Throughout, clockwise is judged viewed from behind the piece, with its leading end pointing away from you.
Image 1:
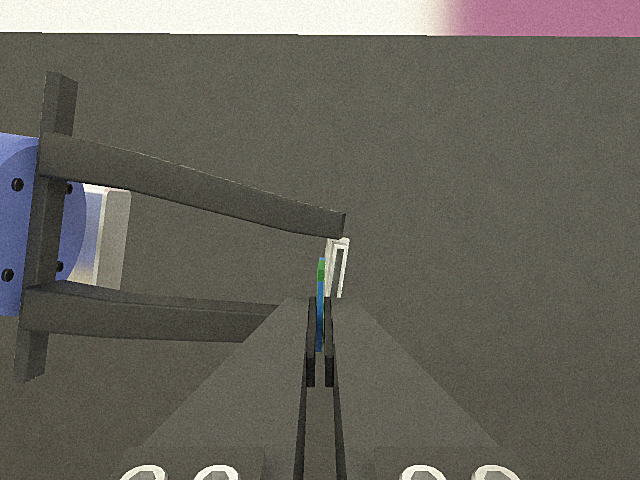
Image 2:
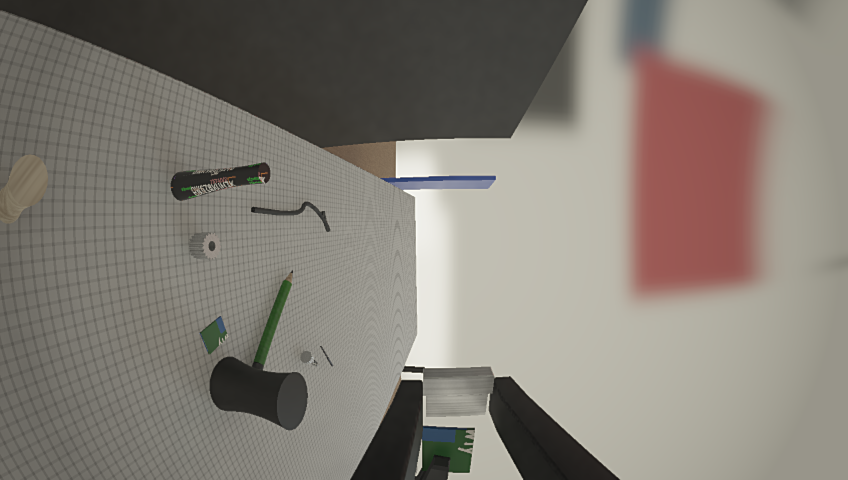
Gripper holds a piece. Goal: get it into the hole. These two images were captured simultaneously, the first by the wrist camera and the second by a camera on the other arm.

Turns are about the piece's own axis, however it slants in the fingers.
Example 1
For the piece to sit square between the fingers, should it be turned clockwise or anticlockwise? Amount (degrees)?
Anticlockwise, 2 deg
